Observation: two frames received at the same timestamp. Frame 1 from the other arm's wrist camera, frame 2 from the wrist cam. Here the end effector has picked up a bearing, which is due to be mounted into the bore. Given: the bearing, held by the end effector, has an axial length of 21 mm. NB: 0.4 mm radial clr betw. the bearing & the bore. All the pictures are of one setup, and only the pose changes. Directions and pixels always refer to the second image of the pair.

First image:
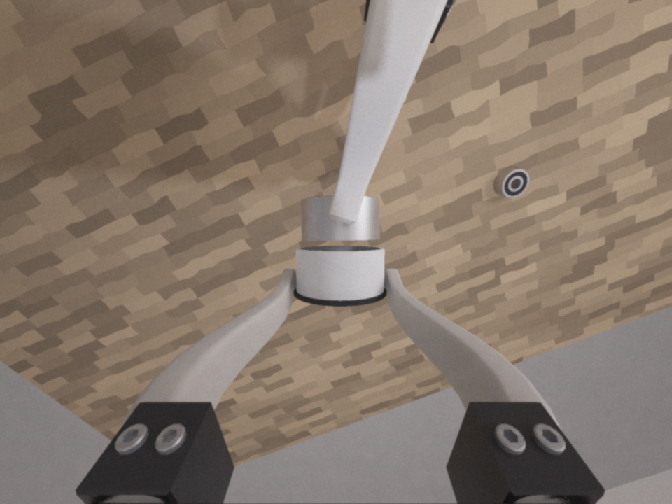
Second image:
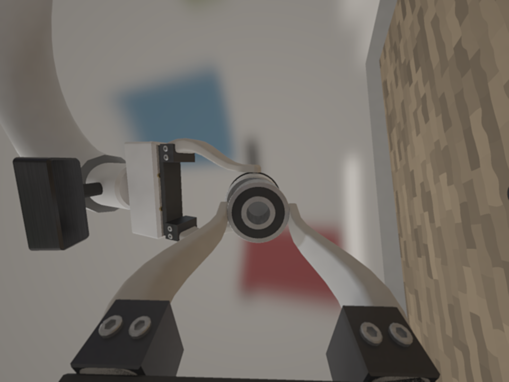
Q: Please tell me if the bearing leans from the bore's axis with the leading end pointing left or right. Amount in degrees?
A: Left, 1°
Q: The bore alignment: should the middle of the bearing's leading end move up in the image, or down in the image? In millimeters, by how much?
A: 0 mm
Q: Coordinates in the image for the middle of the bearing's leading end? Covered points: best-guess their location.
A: (258, 206)
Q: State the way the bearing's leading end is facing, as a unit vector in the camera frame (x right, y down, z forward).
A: [-0.01, -0.15, 0.99]
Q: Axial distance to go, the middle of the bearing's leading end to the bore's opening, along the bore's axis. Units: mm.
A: 4 mm

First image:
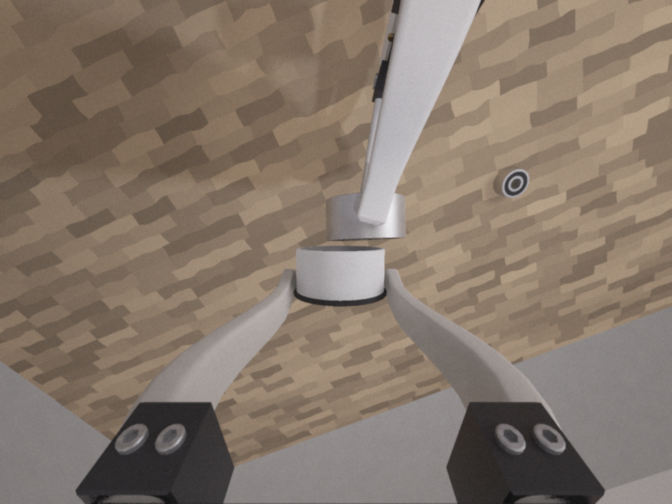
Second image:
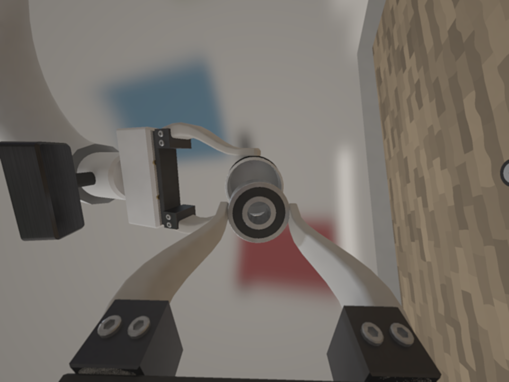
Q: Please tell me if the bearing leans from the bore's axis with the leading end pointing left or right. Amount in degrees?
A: Left, 4°
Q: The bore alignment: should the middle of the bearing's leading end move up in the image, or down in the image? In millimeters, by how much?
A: Up, 14 mm
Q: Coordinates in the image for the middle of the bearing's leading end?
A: (256, 205)
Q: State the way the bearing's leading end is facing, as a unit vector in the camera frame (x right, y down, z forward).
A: [-0.09, -0.16, 0.98]
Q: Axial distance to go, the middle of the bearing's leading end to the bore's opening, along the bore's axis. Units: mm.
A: 5 mm

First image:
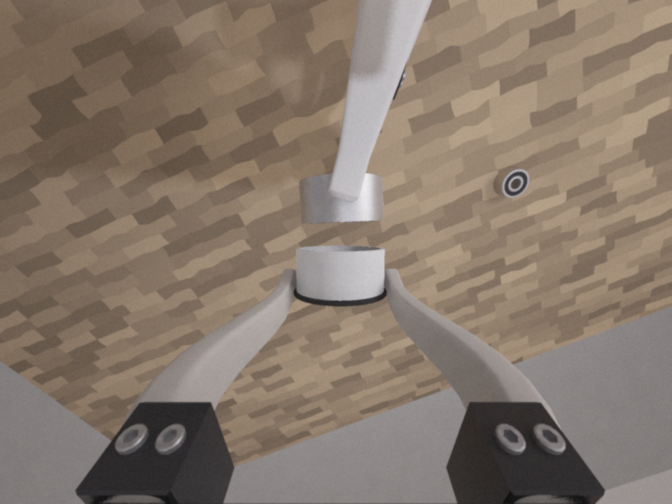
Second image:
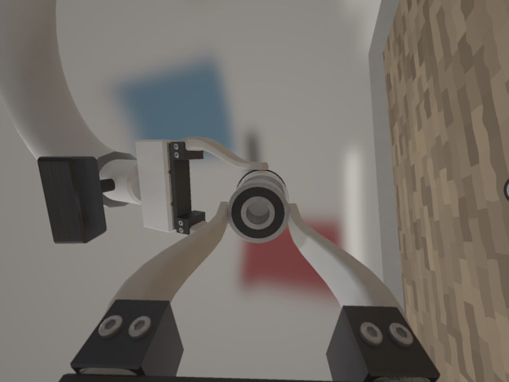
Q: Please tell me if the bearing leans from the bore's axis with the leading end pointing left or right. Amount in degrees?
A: Right, 2°
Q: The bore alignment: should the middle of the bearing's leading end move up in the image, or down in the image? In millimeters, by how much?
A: Up, 1 mm
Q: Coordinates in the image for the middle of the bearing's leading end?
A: (258, 206)
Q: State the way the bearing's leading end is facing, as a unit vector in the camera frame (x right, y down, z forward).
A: [0.04, -0.15, 0.99]
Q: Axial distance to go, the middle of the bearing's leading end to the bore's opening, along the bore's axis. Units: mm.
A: 14 mm

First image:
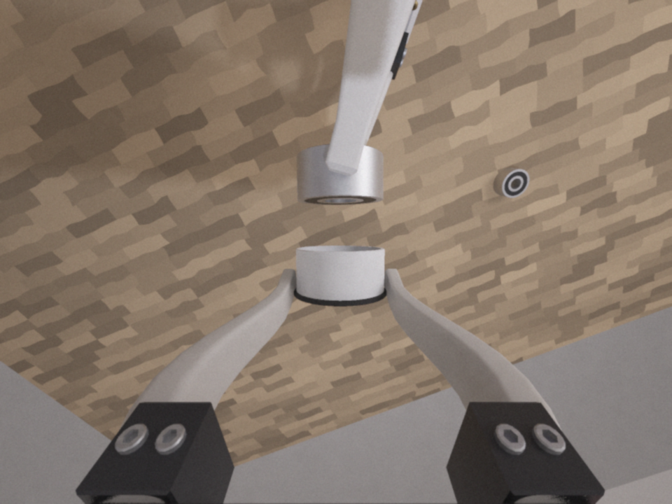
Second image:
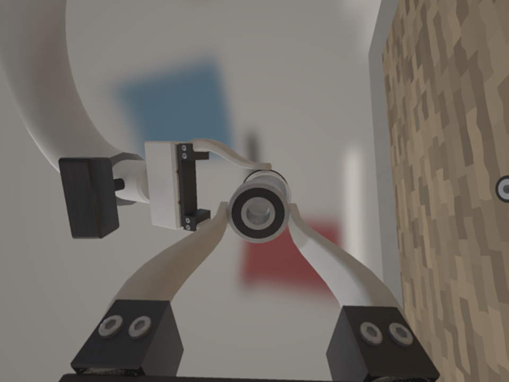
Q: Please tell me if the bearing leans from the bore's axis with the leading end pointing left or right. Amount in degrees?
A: 0°
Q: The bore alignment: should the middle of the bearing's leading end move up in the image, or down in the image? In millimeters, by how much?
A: 0 mm
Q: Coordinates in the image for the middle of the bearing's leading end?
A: (258, 205)
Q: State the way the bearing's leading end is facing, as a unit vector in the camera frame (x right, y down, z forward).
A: [0.01, -0.18, 0.98]
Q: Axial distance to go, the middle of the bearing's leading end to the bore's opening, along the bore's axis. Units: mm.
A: 24 mm
